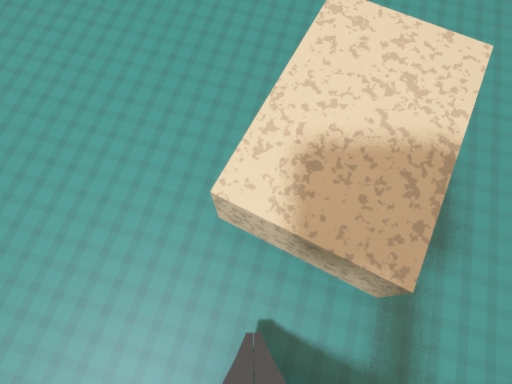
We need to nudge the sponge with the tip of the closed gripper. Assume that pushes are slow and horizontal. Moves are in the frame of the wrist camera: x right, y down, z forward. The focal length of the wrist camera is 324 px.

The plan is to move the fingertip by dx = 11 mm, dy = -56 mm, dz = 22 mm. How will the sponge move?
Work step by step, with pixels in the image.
The push goes from [253, 345] to [281, 178].
In the image, it goes mostly up.
The center of mass is at [353, 133]. Projected to the push's height, it's at [348, 142].
The push's line passes left of the center of mass.
Pushing up, left of the center of mass, turns it clockwise.
Answer: It slides, and turns clockwise by about 15° (seen from above).
